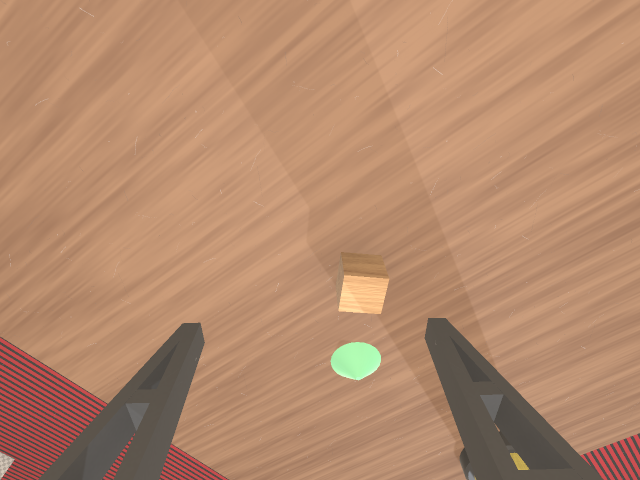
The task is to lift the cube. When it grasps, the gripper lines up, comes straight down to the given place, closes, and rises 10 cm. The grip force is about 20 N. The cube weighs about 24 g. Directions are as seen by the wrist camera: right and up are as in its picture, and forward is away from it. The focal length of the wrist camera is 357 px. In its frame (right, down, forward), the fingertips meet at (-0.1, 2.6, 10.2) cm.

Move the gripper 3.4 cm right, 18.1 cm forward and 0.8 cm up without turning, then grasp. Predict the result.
It's held firmly, and lifts cleanly.

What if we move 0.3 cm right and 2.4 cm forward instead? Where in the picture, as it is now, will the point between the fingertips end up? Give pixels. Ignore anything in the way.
(325, 314)

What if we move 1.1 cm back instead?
(314, 341)

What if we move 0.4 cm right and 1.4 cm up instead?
(327, 280)

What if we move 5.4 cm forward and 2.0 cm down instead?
(316, 344)
